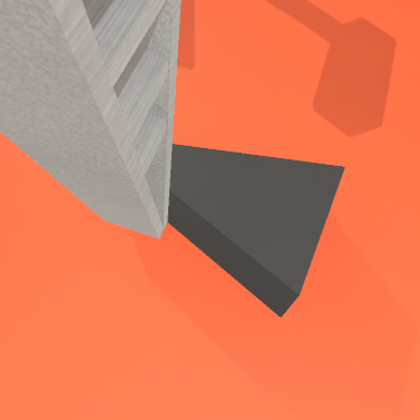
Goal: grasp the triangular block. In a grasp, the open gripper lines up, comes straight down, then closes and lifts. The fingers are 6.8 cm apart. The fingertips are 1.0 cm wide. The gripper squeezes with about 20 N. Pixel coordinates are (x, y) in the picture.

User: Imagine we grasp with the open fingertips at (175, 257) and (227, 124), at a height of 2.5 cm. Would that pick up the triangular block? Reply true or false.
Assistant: true
